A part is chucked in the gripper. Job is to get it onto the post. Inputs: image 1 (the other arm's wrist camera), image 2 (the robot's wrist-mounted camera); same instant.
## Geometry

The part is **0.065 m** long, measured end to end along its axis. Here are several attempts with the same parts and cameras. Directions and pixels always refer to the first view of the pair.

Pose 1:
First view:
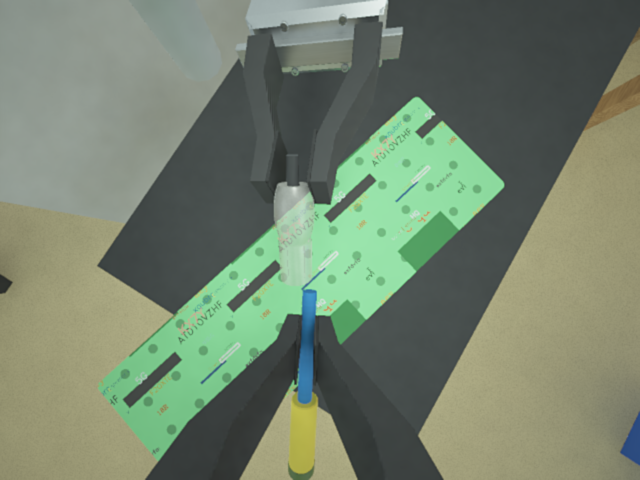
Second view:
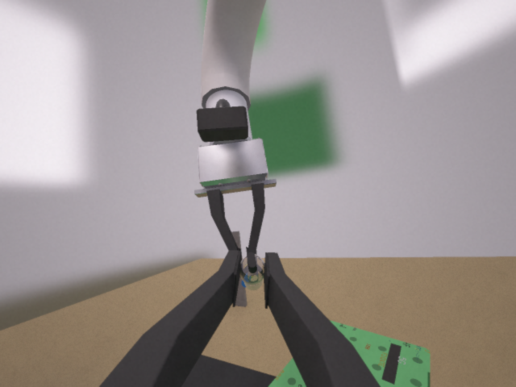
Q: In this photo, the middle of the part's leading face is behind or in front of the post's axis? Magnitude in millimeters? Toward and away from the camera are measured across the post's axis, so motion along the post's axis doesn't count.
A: 2.4 mm in front
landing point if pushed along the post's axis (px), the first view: [295, 291]
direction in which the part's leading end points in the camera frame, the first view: [-0.01, 0.91, 0.41]

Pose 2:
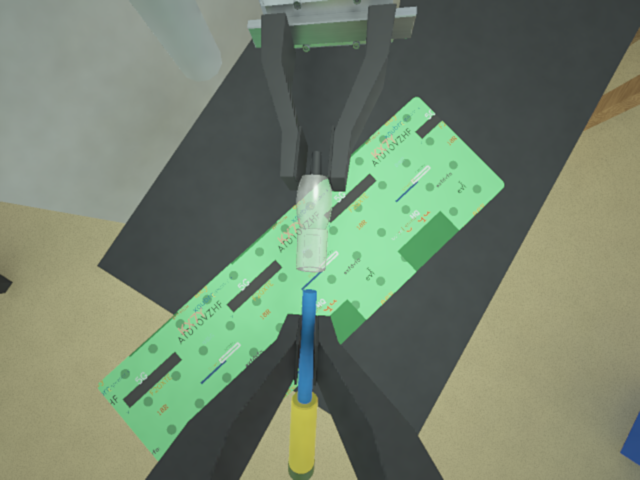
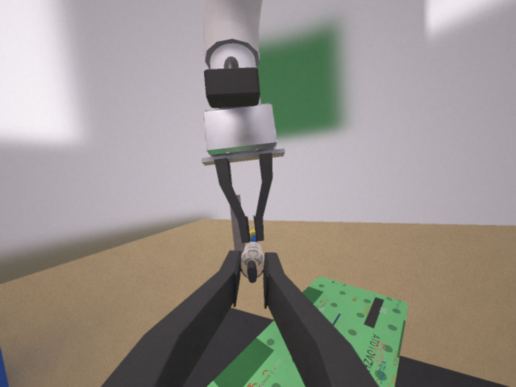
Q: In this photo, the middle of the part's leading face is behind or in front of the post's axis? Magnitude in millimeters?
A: 0.0 mm
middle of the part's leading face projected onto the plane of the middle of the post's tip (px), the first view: [309, 291]
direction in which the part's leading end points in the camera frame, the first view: [-0.05, 1.00, 0.07]

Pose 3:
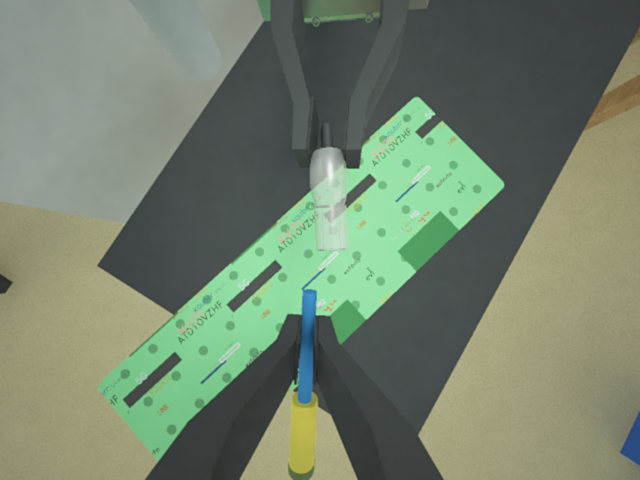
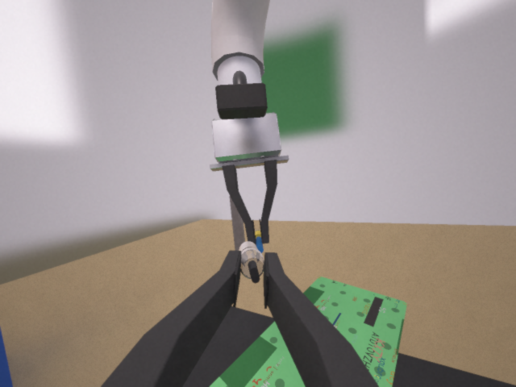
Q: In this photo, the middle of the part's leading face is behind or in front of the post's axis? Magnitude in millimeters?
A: 6.3 mm in front
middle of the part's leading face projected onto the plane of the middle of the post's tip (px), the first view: [329, 295]
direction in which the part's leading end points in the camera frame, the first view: [0.05, 1.00, 0.05]
